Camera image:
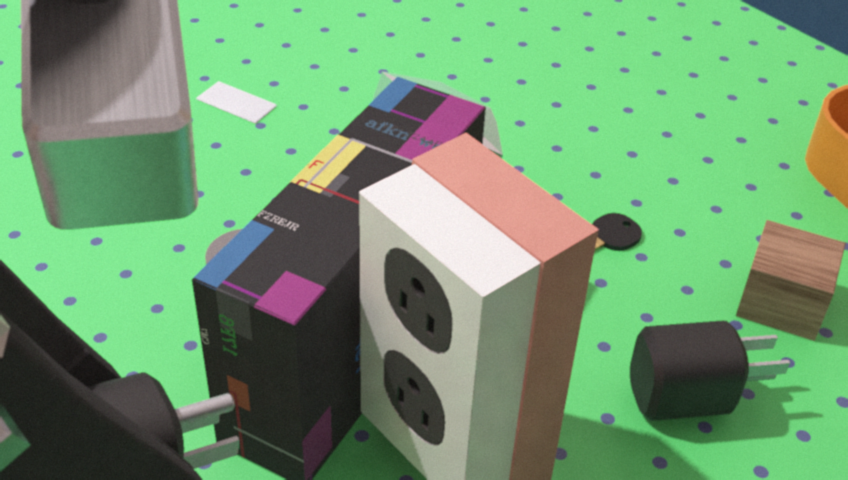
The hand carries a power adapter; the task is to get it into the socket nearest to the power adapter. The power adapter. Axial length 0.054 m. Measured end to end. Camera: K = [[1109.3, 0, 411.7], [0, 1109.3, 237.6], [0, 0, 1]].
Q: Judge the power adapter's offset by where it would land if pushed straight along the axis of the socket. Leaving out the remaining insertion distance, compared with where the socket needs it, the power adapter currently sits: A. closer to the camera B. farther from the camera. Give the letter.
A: B
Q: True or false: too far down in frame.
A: True
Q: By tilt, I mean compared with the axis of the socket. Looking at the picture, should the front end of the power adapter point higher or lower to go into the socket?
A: higher
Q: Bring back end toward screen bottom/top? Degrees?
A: Toward screen bottom, 12.7°
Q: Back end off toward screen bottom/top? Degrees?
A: Toward screen top, 12.7°
